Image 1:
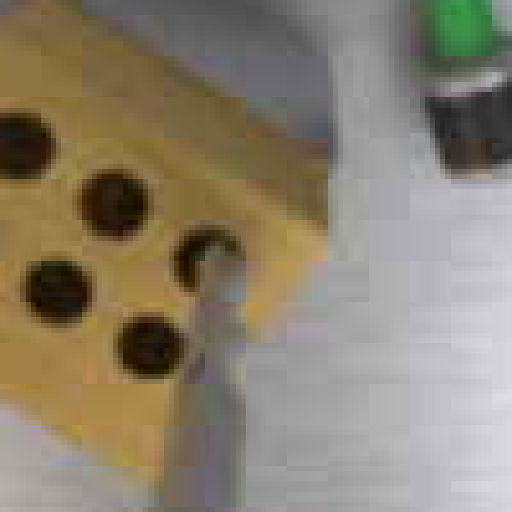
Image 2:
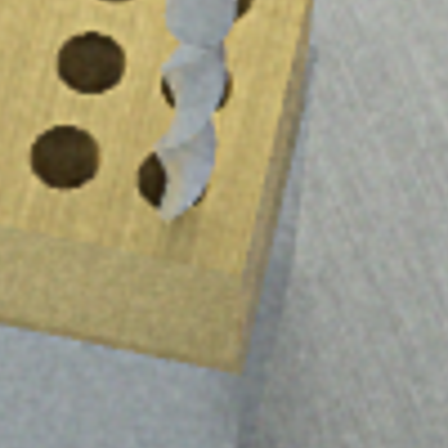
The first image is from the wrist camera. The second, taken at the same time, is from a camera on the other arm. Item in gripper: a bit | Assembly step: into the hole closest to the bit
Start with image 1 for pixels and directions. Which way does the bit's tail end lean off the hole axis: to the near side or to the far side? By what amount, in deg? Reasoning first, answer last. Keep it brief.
Leading end at [230, 265]
50 mm back along its center line: [203, 446]
If it were straight, that would be at [203, 466]
The difference has a component of 20.0 px to the near side
At about 9.99 px/mm, that's 20.0 / 9.99 = 2.0 mm
Its tail end leans asin(2.0 / 50) = 2° that way, so its leading end points to the far side
Final answer: 2° to the near side
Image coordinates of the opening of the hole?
[208, 262]
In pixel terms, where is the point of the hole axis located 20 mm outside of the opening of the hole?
[196, 328]
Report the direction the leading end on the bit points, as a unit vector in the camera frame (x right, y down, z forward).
[0.04, -0.23, 0.97]
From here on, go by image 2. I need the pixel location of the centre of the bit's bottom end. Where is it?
[179, 197]
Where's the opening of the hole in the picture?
[172, 179]
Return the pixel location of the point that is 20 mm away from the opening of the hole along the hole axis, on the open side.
[174, 102]
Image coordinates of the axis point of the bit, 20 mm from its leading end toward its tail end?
[187, 119]
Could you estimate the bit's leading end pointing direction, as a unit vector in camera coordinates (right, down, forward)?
[-0.06, 0.43, 0.90]
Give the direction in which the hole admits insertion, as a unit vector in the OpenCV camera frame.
[-0.02, 0.42, 0.91]
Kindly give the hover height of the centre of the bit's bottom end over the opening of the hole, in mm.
0.3
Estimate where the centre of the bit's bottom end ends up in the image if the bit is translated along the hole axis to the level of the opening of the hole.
[179, 198]
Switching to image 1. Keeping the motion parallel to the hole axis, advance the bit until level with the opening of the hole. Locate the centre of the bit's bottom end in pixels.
[230, 264]
